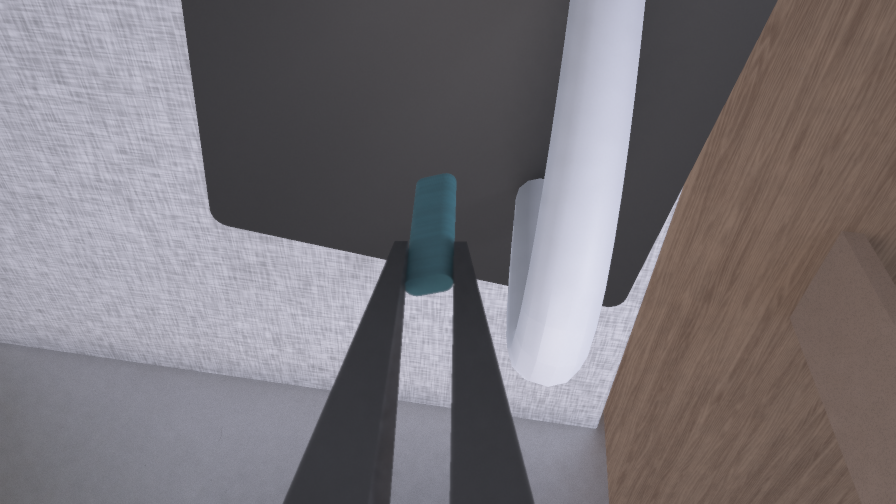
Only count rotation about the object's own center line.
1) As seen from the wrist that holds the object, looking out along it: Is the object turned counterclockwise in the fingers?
Yes
